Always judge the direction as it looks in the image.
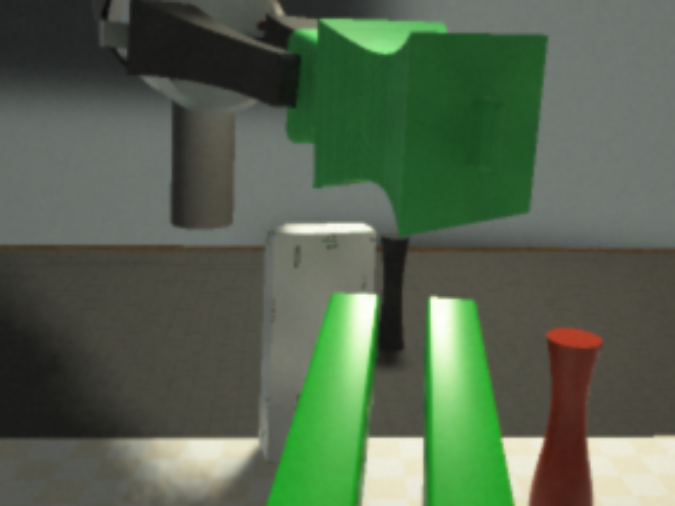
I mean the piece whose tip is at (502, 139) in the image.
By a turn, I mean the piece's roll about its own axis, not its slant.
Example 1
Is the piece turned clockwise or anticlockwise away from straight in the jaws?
anticlockwise
